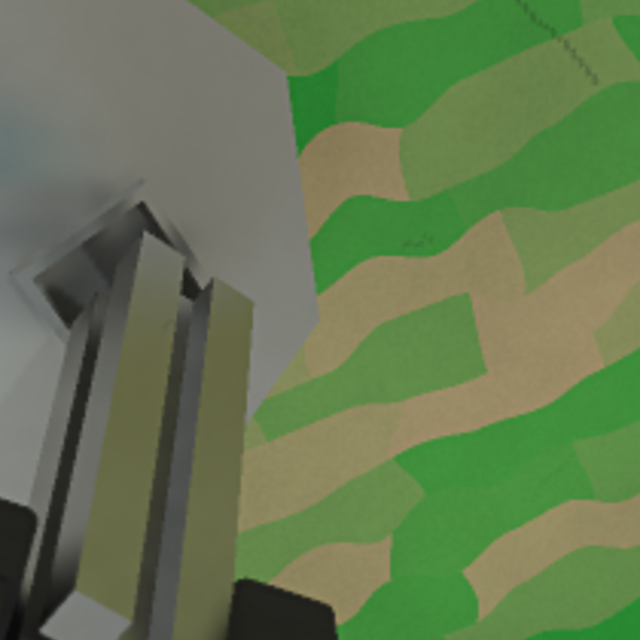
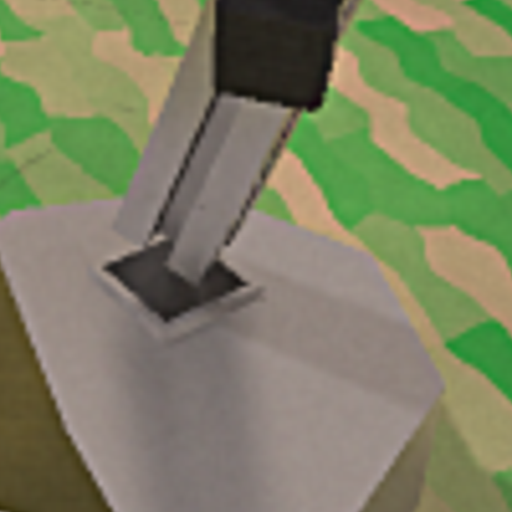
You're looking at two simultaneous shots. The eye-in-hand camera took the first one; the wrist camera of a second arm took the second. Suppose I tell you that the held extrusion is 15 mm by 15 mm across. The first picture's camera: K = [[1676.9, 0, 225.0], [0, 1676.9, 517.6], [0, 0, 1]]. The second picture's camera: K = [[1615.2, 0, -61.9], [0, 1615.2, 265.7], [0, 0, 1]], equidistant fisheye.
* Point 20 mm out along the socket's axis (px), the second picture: [182, 162]
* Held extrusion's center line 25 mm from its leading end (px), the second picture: [229, 121]
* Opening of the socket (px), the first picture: [123, 292]
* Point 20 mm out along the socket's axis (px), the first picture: [166, 349]

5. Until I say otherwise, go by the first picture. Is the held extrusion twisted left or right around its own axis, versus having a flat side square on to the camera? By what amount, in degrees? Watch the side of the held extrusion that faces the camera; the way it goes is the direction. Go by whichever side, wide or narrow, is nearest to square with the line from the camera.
Right, 26°
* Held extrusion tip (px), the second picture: [179, 225]
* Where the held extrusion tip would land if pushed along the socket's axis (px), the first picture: [147, 294]

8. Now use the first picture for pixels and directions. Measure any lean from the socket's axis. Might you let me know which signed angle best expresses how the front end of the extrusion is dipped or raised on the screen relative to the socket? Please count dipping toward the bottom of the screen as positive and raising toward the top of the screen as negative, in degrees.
-11°
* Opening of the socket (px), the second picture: [175, 275]
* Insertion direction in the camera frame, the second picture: [0.04, 0.79, 0.61]
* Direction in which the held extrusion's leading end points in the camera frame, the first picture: [0.05, -0.60, 0.80]

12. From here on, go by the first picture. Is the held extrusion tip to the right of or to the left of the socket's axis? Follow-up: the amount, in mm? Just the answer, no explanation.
Right, 2.9 mm

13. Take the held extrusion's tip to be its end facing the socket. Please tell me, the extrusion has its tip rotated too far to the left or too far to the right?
Too far to the right.
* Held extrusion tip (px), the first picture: [162, 313]
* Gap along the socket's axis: 6.9 mm
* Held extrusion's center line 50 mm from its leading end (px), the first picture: [118, 590]
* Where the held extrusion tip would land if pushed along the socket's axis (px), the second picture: [177, 263]

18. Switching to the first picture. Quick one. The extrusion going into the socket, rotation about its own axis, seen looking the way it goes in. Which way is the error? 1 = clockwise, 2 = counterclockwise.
2
